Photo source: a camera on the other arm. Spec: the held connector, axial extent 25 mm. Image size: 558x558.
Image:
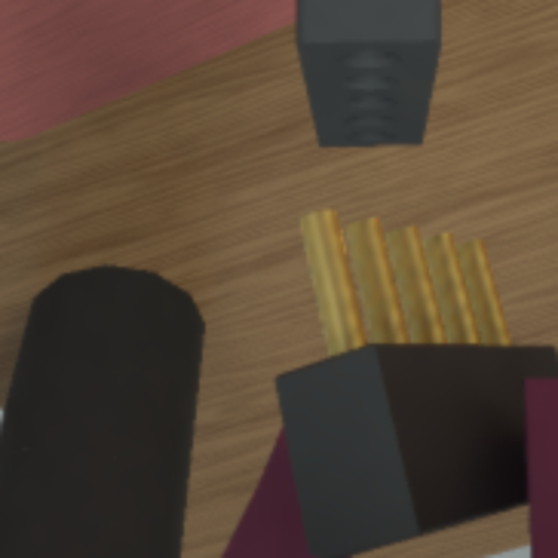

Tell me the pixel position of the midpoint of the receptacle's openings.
[370, 103]
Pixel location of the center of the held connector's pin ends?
[401, 231]
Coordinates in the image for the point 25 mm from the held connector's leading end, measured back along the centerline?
[474, 517]
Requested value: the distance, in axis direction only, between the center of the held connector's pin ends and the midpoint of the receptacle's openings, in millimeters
10.2 mm
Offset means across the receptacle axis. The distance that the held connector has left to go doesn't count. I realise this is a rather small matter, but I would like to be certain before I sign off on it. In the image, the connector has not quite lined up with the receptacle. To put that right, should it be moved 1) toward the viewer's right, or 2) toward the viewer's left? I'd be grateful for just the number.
2
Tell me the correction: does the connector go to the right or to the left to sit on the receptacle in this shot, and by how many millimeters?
To the left, 2.6 millimeters
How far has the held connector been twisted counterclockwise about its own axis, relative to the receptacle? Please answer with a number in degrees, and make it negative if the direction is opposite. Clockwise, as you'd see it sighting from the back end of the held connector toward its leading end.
26.9
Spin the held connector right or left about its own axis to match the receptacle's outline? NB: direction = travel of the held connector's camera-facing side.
right
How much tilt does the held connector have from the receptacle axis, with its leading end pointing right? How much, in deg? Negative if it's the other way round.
-13.0
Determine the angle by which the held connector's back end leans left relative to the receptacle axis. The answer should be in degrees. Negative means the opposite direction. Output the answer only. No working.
-13.0
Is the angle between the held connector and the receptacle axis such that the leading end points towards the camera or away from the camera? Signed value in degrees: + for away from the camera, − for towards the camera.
5.6
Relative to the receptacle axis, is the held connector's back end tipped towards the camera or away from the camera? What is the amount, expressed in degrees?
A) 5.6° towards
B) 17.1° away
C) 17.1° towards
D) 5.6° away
A
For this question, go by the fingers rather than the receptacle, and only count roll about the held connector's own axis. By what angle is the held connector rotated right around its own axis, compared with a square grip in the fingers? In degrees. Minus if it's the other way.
-21.5
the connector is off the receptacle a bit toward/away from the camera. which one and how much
away, 9.1 mm
